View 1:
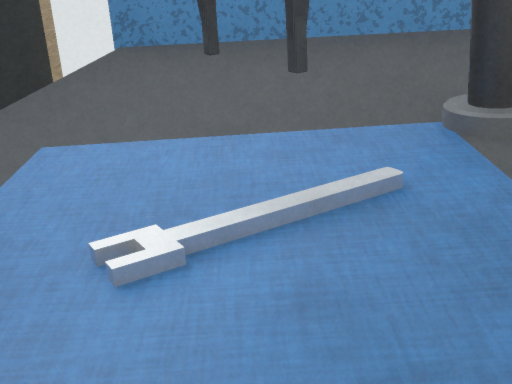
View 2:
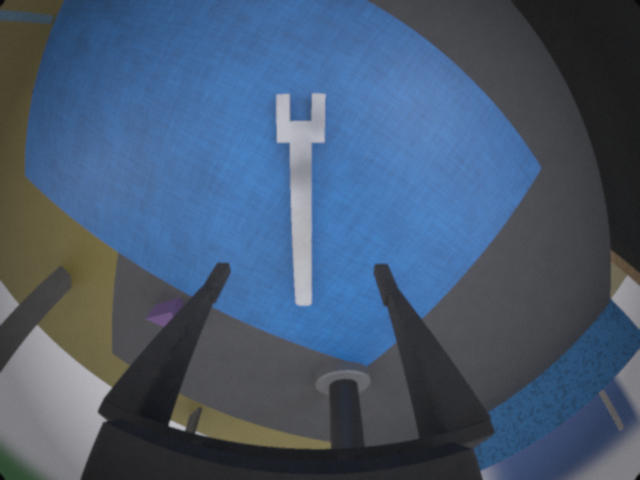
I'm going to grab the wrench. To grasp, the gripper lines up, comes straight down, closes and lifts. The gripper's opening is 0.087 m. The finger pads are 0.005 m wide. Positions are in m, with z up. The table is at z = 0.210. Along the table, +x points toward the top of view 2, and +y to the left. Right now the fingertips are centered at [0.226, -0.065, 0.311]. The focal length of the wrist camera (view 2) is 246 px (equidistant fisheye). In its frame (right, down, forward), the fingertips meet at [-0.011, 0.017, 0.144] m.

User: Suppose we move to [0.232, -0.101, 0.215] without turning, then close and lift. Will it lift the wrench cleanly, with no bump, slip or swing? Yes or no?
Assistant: No

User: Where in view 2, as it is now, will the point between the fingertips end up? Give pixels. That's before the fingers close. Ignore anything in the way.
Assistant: [346, 205]

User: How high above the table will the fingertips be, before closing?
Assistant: 0.005 m
